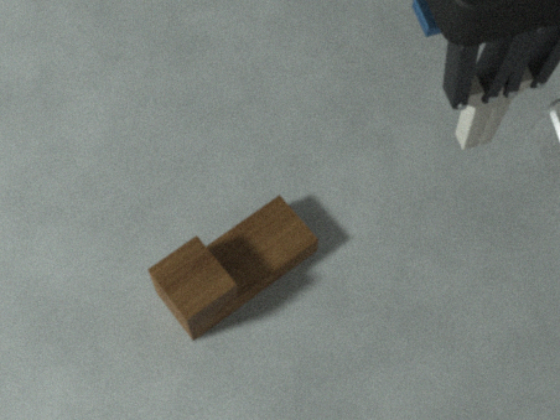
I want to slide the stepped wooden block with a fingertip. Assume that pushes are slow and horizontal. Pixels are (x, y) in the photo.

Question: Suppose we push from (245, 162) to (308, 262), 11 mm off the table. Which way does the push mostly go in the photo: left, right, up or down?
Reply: down

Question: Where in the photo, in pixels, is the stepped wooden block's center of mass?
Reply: (224, 271)

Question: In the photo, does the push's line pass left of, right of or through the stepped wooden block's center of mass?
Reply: Right of it

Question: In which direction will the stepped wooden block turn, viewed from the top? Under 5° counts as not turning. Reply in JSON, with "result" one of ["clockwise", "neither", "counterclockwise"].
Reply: {"result": "clockwise"}
